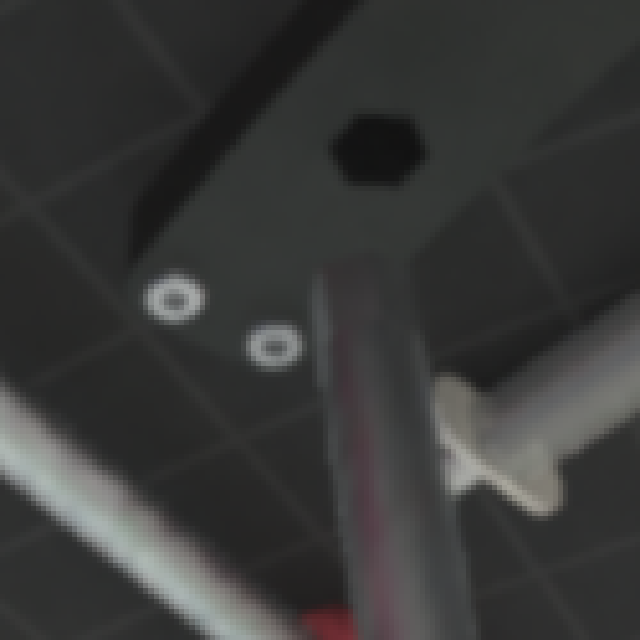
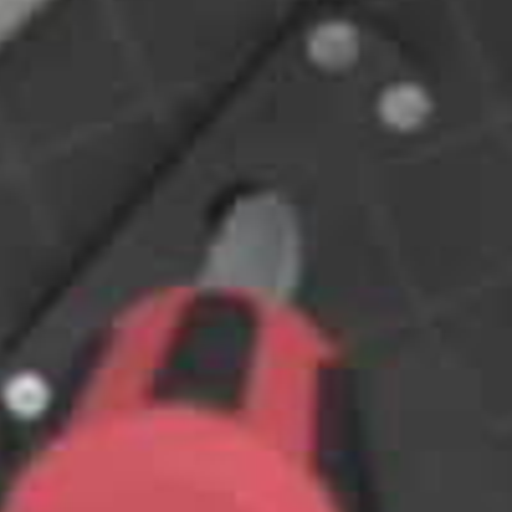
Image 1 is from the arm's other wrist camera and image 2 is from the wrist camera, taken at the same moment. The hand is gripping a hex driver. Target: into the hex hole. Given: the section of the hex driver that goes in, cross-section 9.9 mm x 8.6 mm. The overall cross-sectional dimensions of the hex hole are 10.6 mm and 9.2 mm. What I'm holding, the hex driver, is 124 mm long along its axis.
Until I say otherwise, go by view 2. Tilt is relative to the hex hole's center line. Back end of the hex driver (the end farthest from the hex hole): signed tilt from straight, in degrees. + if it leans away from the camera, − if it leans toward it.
-6.7°

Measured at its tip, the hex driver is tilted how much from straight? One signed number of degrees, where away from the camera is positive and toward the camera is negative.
+6.7°

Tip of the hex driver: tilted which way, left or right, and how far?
3.3° to the right

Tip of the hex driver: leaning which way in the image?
Right

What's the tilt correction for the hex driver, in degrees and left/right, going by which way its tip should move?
3.3° left

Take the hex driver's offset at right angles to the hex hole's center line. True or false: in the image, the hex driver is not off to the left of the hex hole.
True

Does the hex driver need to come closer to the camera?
No.
